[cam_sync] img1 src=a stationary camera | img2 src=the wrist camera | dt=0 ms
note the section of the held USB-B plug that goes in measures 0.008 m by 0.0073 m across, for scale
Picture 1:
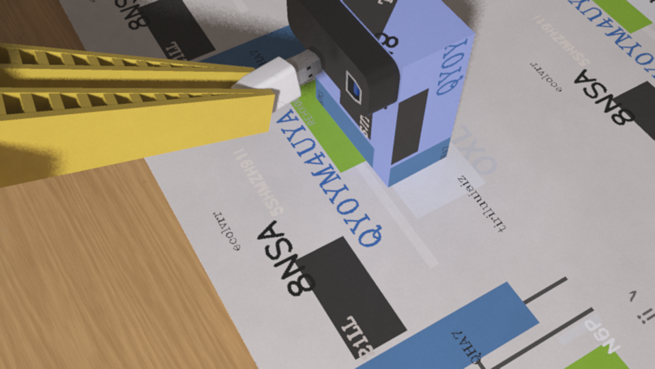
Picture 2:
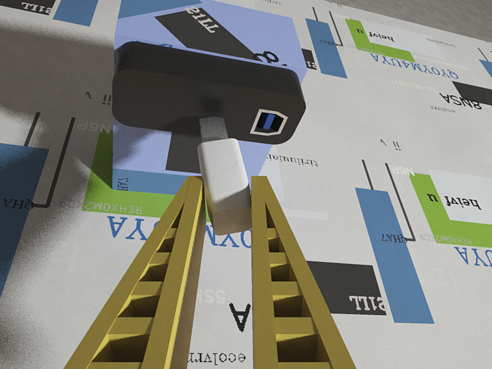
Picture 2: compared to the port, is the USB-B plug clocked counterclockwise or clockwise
counterclockwise
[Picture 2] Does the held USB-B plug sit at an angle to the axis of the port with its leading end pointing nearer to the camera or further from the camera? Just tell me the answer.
nearer
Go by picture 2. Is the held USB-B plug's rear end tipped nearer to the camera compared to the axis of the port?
no
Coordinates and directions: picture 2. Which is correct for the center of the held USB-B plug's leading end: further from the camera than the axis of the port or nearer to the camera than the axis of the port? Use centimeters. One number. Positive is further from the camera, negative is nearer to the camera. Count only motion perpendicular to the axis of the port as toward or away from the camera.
-0.64
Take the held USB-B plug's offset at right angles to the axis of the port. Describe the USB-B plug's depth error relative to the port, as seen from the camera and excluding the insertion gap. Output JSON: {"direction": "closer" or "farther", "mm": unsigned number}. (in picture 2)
{"direction": "closer", "mm": 6.4}
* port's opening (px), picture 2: (269, 123)
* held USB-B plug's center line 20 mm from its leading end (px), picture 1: (273, 86)
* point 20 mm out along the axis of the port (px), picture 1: (306, 111)
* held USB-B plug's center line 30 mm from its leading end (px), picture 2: (229, 207)
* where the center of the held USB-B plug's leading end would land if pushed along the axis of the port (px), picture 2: (211, 115)
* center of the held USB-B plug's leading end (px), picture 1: (315, 61)
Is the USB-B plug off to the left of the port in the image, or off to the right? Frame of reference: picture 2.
It's off to the left.
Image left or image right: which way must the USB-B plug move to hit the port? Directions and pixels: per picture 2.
Image right
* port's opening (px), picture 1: (353, 89)
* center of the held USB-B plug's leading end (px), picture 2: (211, 125)
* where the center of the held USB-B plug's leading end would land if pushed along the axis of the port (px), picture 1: (326, 56)
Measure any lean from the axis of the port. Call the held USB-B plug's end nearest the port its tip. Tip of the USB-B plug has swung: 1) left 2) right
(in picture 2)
1
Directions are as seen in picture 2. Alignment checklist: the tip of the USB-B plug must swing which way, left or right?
right
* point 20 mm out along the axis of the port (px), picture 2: (277, 171)
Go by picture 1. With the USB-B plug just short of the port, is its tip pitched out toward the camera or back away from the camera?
Back away from the camera
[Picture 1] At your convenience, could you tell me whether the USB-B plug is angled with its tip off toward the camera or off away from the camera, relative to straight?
Away
